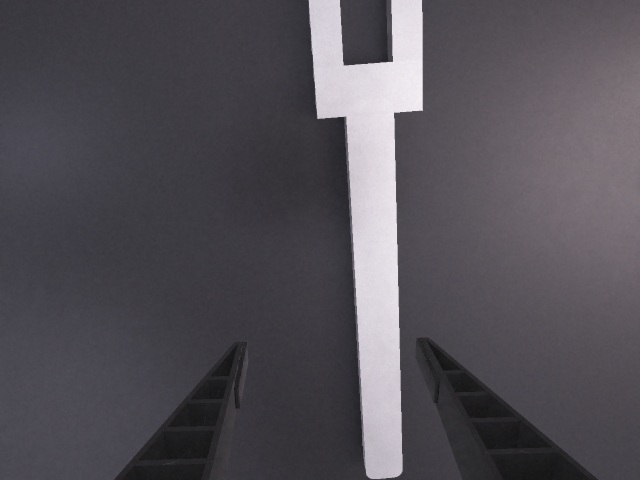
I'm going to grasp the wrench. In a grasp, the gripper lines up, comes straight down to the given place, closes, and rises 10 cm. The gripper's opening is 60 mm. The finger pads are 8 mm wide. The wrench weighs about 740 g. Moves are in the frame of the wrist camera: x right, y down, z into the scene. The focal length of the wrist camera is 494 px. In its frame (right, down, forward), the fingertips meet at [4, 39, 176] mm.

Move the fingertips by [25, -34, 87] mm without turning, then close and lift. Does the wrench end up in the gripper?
Yes.

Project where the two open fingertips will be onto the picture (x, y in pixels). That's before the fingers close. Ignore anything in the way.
[319, 250] and [431, 248]

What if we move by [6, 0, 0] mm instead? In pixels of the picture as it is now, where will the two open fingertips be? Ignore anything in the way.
[265, 351] and [433, 347]

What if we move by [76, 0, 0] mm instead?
[463, 350] and [628, 346]

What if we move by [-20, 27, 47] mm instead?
[217, 387] and [350, 383]

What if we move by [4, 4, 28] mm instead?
[268, 344] and [412, 341]

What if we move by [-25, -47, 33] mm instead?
[200, 223] and [343, 221]

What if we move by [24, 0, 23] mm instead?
[316, 338] and [463, 334]

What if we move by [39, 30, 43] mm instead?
[351, 396] and [485, 393]
